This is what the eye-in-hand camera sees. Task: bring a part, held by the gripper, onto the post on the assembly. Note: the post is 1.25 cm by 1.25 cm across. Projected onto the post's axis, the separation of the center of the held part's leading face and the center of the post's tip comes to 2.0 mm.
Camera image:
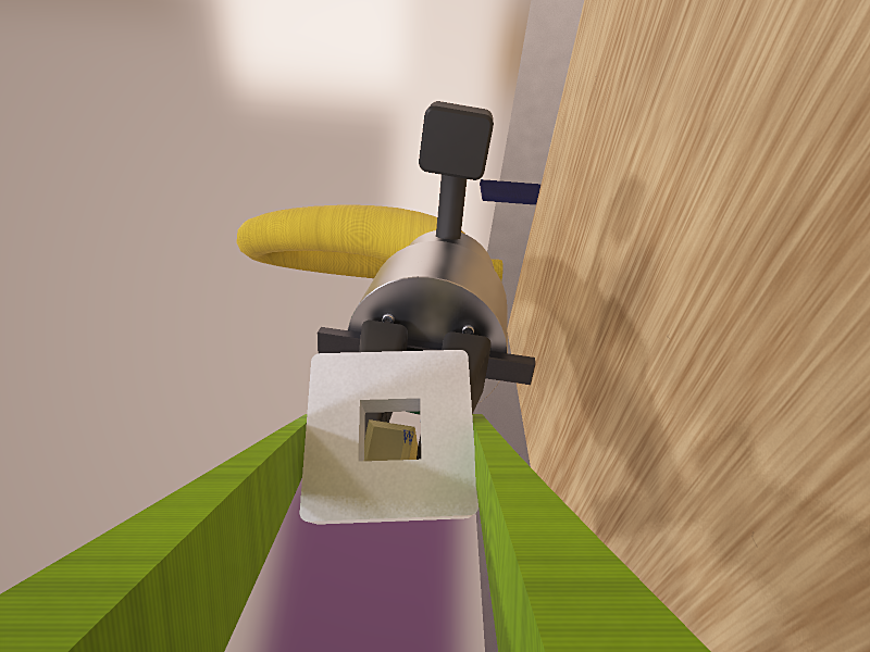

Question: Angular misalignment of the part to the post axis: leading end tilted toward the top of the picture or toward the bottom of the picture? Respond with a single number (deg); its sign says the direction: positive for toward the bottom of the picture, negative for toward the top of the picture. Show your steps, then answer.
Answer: Leading end at (392, 439)
10 mm back along its center line: (390, 430)
If it were straight, that would be at (389, 430)
The difference has a component of 0.0 px toward the bottom of the picture
At about 4.23 px/mm, that's 0.0 / 4.23 = 0.0 mm
Its tail end leans asin(0.0 / 10) = 0° that way
So: 0
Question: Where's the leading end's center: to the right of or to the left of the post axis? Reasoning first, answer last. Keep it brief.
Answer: Leading end at (392, 439), post at (386, 445)
Gap along the axis ≈ 2.0 mm
Pushed straight on, it lands at (393, 441)
Its miss has a component of 6.7 px to the right
Scale that way ≈ 3.88 px/mm
Offset = 6.7 / 3.88 = 1.7 mm
So: Right
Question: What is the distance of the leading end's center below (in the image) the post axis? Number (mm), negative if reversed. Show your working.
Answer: Leading end at (392, 439), post at (386, 445)
Gap along the axis ≈ 2.0 mm
Pushed straight on, it lands at (393, 441)
Its miss has a component of 4.0 px toward the top of the picture
Scale that way ≈ 3.91 px/mm
Offset = 4.0 / 3.91 = 1.0 mm
So: -1.0
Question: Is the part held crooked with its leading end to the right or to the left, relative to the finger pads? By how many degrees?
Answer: 1° left
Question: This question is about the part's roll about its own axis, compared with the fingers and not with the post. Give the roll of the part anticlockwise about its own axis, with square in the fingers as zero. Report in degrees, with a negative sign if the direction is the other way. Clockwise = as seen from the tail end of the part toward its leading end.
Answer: 2
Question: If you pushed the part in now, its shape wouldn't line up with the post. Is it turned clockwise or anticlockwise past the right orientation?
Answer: It's turned anticlockwise past it.
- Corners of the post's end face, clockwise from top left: (373, 426), (405, 431), (399, 464), (366, 459)
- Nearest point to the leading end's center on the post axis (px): (385, 443)
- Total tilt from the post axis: 1°
